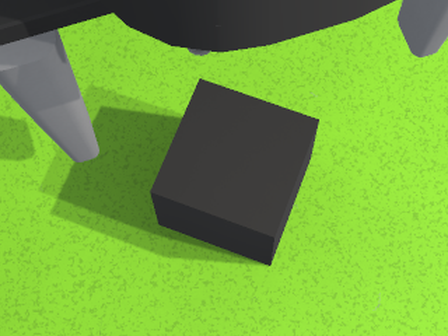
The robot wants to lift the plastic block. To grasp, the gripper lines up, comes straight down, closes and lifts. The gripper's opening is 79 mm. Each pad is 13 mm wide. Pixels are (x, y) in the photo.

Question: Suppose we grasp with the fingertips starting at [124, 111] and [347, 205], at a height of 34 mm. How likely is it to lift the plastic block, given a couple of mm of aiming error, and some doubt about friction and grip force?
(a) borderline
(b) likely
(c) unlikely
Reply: a
